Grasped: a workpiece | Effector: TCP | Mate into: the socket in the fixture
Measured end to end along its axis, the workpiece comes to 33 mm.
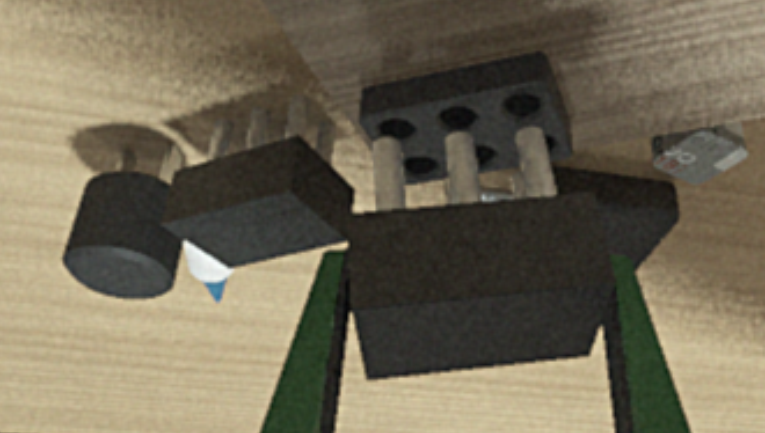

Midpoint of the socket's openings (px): (468, 139)
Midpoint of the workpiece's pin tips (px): (458, 163)
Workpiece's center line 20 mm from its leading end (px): (472, 261)
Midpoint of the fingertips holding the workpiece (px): (477, 264)
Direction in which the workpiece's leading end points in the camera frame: [-0.14, -0.82, 0.55]
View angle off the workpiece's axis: 53 degrees
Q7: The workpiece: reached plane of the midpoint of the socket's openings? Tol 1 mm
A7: No
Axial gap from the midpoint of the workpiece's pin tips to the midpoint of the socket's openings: 10.3 mm
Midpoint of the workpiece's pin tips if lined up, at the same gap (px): (467, 185)
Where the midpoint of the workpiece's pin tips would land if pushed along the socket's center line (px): (459, 116)
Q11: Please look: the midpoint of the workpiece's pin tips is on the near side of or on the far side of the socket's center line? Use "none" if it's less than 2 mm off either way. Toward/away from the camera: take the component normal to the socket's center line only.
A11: Near side
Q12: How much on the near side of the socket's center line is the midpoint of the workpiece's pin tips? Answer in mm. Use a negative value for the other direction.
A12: 6.8
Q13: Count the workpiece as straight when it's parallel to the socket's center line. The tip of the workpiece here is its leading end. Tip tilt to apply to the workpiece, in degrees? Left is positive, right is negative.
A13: -8°
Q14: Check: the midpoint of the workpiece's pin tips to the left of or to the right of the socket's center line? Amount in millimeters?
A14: 1.8 mm left
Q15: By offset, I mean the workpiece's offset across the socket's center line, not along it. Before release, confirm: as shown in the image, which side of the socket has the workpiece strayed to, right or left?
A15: Left
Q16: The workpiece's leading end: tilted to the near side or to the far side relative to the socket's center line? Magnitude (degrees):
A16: 3 degrees to the far side
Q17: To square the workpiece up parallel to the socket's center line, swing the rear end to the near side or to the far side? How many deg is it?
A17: 3 degrees to the far side
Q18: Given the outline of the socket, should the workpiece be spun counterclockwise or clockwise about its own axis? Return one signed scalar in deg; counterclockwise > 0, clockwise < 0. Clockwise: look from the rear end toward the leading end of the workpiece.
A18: 20
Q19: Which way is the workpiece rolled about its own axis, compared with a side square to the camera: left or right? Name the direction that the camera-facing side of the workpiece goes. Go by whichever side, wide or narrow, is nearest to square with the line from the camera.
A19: Right
